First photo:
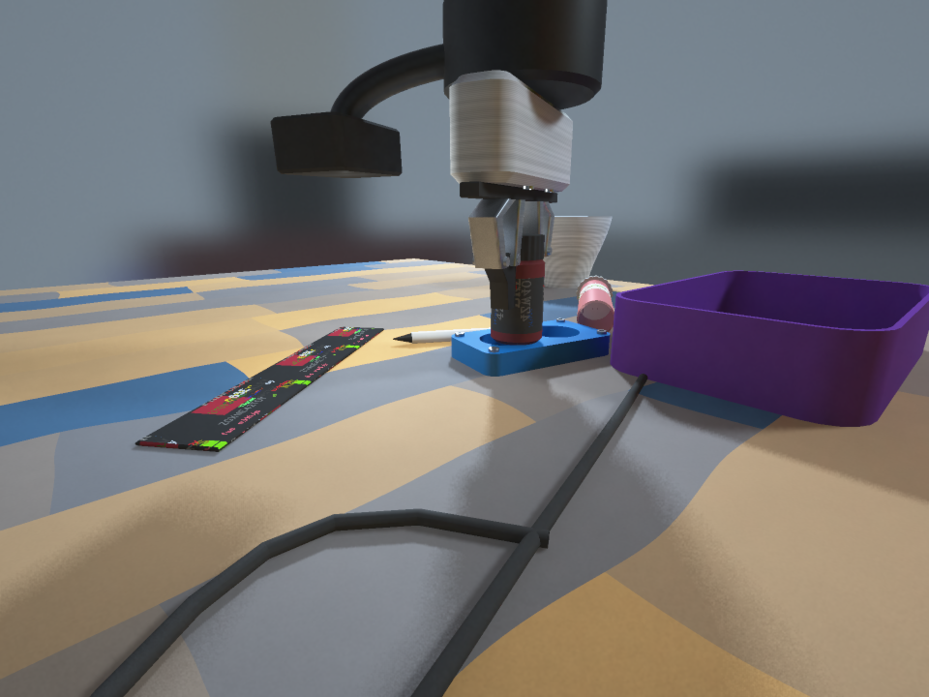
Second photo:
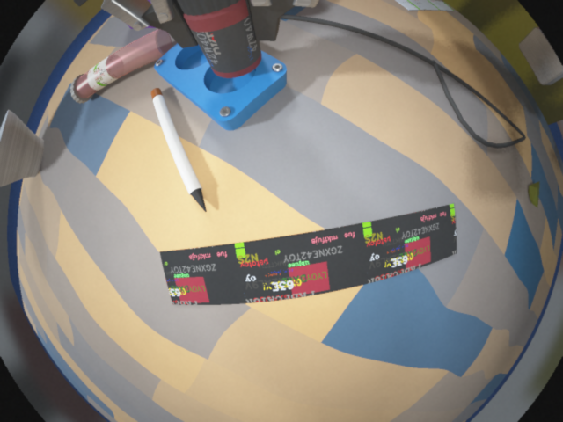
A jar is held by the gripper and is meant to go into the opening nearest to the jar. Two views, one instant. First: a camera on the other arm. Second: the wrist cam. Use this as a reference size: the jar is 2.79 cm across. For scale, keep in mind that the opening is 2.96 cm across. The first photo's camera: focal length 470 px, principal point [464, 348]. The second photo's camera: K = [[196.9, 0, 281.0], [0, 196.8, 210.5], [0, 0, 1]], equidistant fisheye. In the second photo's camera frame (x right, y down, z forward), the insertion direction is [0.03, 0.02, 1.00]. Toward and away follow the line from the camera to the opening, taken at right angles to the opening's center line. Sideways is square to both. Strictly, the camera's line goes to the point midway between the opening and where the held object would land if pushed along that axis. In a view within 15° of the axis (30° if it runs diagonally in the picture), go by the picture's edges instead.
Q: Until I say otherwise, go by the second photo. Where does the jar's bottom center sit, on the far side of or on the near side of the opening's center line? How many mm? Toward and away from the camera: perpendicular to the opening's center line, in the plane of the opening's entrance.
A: far side, 4.9 mm

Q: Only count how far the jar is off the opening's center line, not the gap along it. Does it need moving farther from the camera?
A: No.

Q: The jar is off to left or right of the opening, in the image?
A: Right
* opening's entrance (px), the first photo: [505, 338]
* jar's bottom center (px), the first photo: [516, 339]
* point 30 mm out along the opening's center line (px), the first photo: [506, 285]
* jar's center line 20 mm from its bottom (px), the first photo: [517, 303]
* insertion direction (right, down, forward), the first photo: [0.00, 0.96, 0.27]
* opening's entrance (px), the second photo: [229, 72]
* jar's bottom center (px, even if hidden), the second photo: [237, 62]
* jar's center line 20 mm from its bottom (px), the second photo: [228, 36]
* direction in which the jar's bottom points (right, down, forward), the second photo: [0.03, 0.02, 1.00]
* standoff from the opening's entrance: 1.1 mm
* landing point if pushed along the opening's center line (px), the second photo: [237, 63]
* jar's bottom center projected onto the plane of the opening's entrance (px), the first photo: [516, 341]
